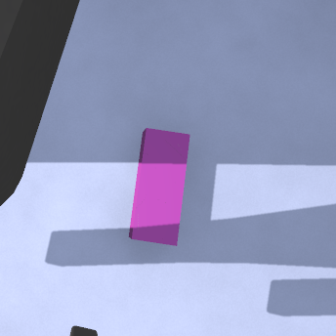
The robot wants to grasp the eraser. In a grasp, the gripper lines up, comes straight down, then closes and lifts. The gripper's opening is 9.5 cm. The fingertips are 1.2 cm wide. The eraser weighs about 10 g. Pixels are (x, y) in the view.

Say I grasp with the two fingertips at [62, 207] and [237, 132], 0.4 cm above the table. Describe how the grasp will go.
It's held firmly, and lifts cleanly.
